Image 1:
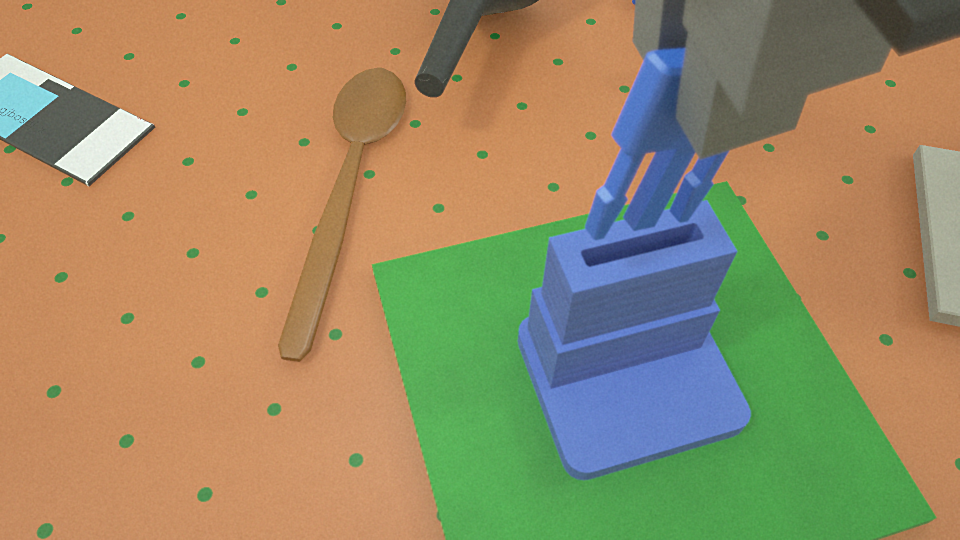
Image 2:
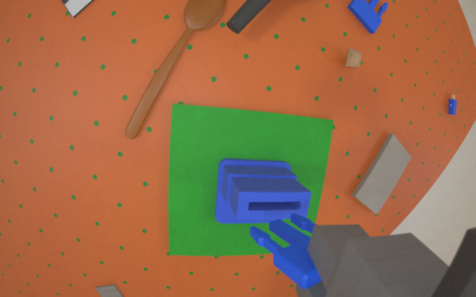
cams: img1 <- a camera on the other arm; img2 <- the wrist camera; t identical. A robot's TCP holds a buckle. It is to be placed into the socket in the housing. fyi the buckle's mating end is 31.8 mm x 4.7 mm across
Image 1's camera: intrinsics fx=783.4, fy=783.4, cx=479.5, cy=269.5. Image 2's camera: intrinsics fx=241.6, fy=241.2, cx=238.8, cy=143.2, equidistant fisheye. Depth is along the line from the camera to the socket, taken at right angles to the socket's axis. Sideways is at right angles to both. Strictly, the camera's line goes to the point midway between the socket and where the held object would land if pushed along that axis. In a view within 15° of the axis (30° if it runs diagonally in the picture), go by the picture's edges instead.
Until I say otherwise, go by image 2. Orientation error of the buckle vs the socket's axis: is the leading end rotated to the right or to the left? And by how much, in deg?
14° left
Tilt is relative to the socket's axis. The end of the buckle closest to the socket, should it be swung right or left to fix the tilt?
It should be swung right.
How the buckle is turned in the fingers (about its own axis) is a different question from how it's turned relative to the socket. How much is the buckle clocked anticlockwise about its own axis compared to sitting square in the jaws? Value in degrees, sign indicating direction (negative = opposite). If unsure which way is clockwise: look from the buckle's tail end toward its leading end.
+7
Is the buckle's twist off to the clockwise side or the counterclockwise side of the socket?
counterclockwise
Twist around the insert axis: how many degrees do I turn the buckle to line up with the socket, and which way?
9°, clockwise
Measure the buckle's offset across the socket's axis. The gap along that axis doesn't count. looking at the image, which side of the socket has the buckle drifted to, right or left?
left
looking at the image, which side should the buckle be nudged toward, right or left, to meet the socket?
right
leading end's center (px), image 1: (638, 223)
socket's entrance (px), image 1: (642, 244)
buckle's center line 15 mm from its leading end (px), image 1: (663, 175)
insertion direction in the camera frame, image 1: [-0.01, 0.56, 0.83]
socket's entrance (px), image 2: (275, 206)
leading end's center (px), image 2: (273, 223)
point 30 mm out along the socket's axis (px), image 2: (296, 231)
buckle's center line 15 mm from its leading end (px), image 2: (291, 235)
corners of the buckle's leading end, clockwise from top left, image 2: (249, 227), (295, 212), (294, 220), (249, 235)
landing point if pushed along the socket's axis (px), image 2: (265, 211)
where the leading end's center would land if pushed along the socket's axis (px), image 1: (627, 260)
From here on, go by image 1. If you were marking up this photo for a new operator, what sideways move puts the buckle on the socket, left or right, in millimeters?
Right, 2.6 mm
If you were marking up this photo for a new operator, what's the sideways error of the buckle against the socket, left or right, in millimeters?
Left, 2.6 mm
